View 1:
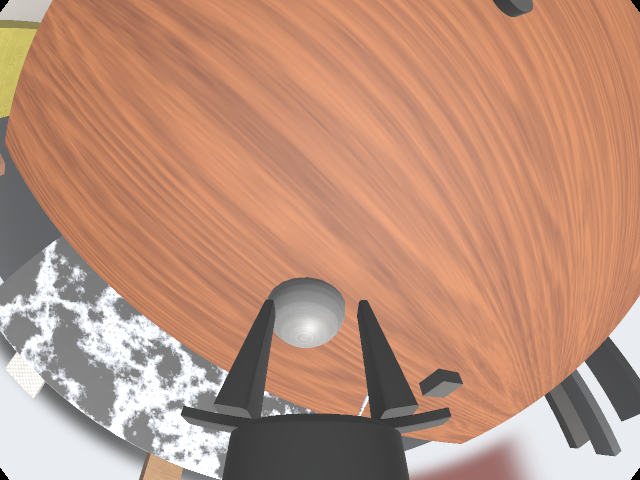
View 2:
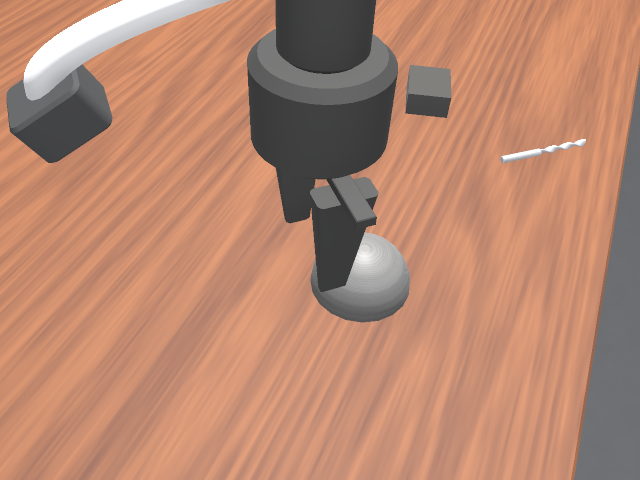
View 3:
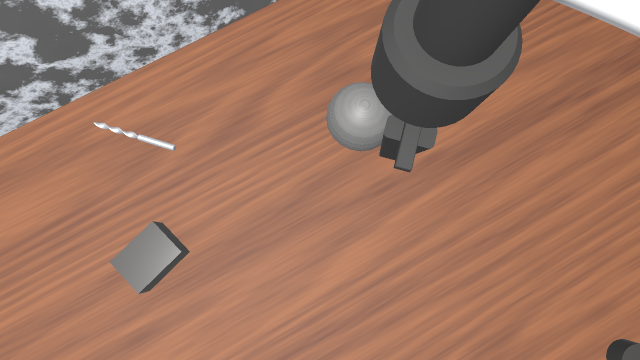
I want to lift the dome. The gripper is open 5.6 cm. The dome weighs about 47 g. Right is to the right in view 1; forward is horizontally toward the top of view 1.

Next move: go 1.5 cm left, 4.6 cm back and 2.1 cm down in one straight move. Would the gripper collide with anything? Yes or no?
Yes
